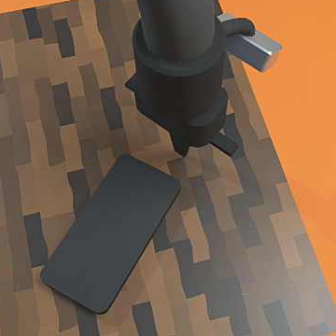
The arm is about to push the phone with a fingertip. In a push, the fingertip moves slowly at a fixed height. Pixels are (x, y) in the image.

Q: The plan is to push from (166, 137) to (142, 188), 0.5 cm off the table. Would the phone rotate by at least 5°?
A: No
